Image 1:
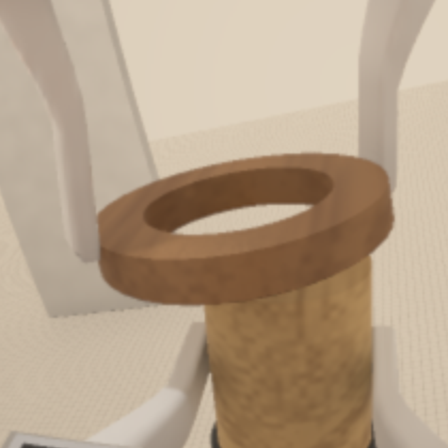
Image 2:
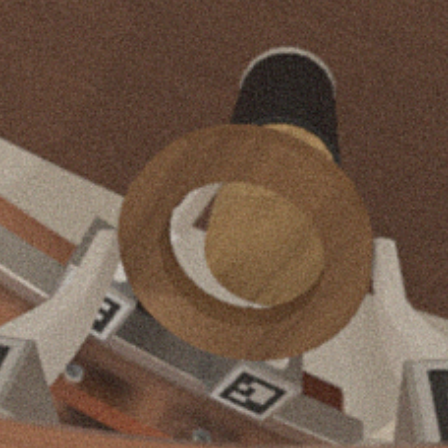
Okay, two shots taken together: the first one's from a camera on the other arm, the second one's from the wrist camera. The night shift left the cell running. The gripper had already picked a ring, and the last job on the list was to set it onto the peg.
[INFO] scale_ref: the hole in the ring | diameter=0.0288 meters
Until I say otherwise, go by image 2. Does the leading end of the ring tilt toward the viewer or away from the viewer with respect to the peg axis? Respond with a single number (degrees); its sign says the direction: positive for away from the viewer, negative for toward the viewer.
4.5
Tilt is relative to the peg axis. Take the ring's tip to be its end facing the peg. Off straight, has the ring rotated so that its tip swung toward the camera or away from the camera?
Away from the camera
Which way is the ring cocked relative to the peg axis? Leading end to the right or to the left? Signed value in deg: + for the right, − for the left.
6.6
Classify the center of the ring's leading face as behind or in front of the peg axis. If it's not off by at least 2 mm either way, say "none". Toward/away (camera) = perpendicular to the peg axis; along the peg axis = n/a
in front
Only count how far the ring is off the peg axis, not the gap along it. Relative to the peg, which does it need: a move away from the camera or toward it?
away
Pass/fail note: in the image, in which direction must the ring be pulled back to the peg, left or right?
Right
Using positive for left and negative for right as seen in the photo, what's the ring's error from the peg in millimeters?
+4.7 mm
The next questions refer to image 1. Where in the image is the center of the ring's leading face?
(245, 237)
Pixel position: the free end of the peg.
(286, 262)
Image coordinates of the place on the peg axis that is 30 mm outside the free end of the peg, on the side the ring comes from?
(280, 61)
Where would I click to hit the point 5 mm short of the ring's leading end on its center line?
(239, 206)
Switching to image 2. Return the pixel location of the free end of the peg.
(271, 253)
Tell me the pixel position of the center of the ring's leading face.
(247, 241)
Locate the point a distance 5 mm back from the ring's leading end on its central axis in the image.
(241, 254)
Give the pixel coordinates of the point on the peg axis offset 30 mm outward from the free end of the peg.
(261, 364)
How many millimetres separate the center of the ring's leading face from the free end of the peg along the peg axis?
3.2 mm
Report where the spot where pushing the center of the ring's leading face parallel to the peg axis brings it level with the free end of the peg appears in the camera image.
(248, 231)
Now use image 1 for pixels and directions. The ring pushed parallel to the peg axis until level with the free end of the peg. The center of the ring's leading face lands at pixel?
(247, 256)
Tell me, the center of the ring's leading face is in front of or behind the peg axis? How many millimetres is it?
2.5 mm behind
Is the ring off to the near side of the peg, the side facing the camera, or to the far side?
far
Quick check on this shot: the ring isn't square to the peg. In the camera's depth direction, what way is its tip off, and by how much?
Toward the camera, 2.2°
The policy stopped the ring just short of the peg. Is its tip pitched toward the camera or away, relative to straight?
Its tip is pitched toward the camera.
